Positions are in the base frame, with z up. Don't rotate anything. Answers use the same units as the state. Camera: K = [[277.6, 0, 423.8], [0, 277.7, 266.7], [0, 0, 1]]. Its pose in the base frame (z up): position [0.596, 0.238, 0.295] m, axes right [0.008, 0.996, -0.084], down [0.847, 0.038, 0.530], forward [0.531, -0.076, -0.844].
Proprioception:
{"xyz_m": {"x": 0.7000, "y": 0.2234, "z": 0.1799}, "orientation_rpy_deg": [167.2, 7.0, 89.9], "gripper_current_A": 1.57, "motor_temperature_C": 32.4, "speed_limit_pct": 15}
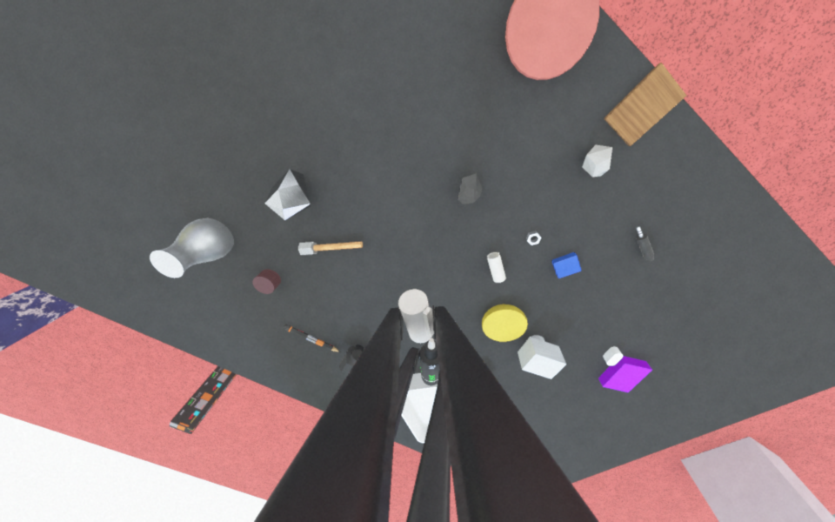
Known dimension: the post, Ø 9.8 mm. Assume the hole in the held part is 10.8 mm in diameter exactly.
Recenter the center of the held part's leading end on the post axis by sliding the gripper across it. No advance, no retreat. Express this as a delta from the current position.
{"x": -0.0009, "y": 0.0060, "z": -0.0026}
